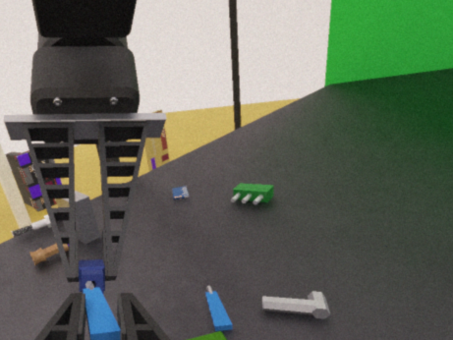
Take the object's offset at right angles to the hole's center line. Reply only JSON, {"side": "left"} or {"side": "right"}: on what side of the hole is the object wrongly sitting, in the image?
{"side": "left"}

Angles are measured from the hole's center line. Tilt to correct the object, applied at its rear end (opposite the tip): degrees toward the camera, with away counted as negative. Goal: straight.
11°

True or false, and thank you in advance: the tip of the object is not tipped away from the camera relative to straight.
True

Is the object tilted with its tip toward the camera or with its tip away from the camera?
It's tilted 11° with its tip toward the camera.

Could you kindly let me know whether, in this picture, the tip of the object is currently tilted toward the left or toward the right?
The tip is tilted toward the left.

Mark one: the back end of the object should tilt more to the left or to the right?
left

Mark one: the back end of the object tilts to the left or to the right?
right

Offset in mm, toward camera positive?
1 mm

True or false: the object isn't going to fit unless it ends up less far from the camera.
False

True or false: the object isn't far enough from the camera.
True
